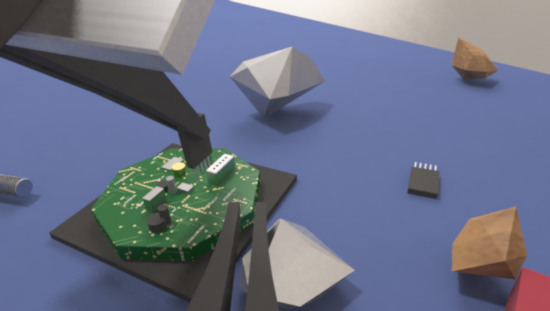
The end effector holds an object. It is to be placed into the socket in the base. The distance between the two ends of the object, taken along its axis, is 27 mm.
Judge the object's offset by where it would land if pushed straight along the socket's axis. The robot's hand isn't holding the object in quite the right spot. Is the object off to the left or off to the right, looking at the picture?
It's off to the left.

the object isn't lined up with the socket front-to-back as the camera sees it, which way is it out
forward, toward the camera

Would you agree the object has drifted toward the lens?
Yes

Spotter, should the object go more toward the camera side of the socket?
No

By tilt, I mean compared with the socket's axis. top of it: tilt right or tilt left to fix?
right
